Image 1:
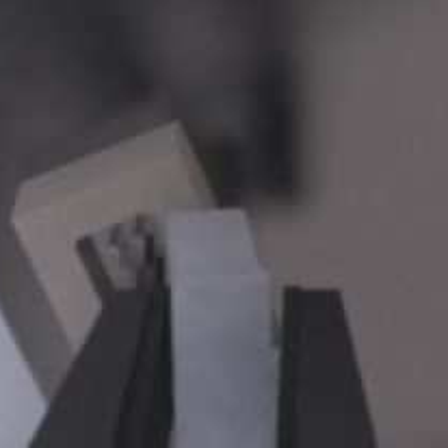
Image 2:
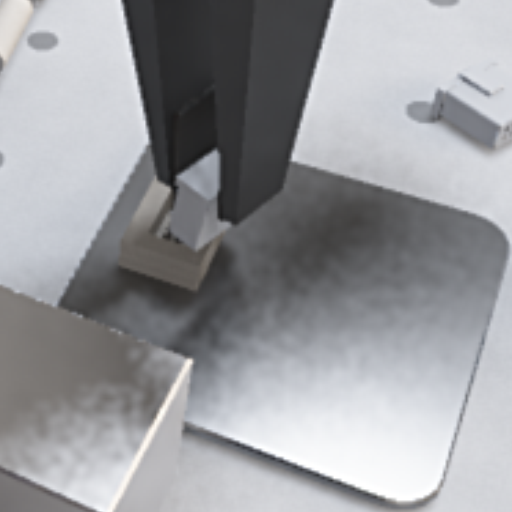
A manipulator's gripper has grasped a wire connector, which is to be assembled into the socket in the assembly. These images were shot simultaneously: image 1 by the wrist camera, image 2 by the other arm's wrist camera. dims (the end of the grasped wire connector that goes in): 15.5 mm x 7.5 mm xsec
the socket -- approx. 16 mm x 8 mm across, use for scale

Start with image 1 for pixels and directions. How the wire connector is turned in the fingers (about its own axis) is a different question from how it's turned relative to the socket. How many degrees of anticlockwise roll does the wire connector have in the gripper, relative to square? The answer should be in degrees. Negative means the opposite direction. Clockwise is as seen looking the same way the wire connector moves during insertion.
+0.3
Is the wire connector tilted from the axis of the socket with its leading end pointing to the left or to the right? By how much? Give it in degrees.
left, 4.8°
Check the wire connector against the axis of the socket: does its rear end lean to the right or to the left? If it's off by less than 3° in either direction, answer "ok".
right
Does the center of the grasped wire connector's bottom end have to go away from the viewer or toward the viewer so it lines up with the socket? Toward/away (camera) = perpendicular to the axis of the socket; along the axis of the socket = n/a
away
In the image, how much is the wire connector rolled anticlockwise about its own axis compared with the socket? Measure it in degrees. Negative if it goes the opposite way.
-21.4
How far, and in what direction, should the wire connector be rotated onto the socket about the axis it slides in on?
21.4 degrees counterclockwise
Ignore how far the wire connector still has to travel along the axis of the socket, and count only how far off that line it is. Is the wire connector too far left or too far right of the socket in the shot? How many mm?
Right, 5.6 mm
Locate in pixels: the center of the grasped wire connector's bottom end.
[206, 287]
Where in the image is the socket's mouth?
[146, 298]
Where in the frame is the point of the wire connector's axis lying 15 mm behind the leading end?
[221, 373]
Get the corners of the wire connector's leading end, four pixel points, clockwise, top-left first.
[164, 212], [245, 206], [247, 361], [167, 368]
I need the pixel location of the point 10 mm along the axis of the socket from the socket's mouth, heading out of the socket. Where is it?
[141, 357]
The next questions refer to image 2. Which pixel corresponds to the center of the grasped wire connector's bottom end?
[206, 222]
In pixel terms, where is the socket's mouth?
[180, 213]
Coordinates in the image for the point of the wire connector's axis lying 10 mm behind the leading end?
[215, 189]
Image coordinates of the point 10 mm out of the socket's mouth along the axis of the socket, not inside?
[184, 178]
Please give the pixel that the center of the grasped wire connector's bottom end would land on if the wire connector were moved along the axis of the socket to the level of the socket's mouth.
[206, 225]
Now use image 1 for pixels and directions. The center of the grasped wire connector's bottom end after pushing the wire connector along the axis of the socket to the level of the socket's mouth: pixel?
[206, 284]
